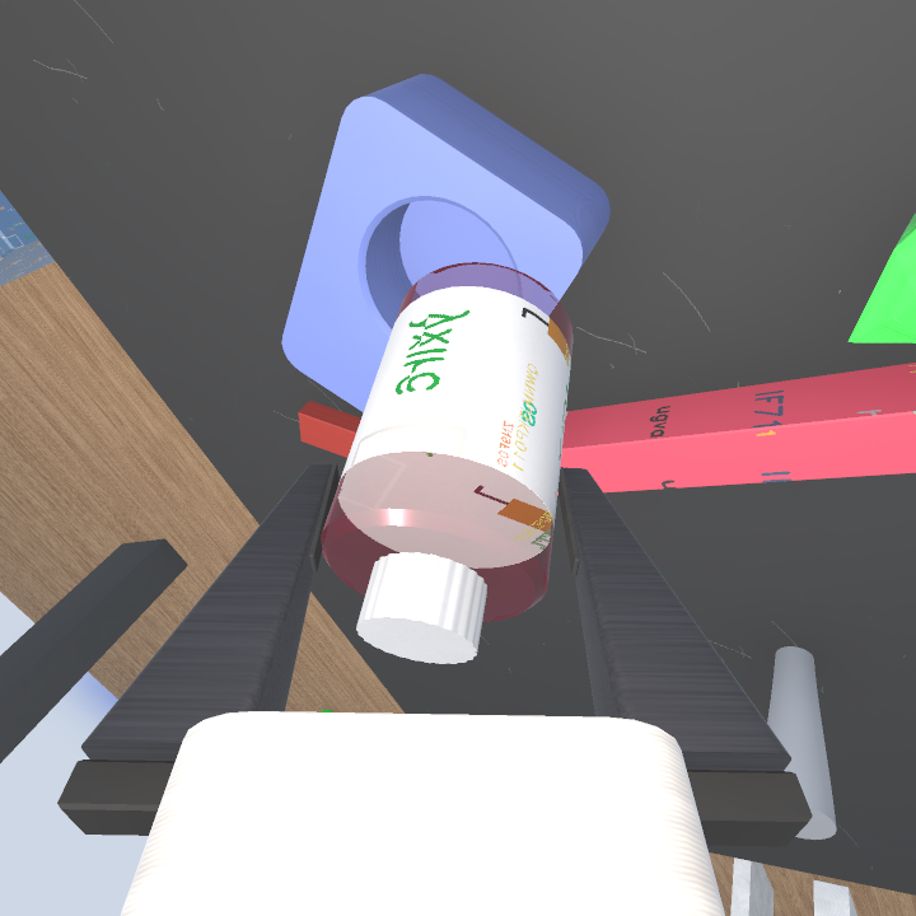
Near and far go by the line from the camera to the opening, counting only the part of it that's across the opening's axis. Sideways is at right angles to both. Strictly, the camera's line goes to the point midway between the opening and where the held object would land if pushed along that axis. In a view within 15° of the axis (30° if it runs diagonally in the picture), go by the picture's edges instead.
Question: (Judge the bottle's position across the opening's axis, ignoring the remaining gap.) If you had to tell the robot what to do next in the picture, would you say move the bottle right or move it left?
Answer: I'd say move it left.

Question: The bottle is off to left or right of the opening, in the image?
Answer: Right

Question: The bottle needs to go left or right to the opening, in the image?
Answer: Left

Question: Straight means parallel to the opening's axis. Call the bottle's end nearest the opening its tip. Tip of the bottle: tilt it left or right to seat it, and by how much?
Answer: Right by 17°

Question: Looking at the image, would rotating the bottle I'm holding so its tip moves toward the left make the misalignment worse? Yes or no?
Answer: Yes

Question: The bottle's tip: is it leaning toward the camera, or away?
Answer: toward

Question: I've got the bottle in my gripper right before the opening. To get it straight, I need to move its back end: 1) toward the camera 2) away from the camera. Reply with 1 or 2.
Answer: 1

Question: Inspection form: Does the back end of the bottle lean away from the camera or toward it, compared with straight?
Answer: The back end leans 4° away from the camera.

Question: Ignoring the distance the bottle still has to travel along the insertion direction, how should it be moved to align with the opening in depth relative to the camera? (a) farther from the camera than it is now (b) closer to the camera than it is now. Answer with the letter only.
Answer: a

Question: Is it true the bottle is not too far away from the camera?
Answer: Yes
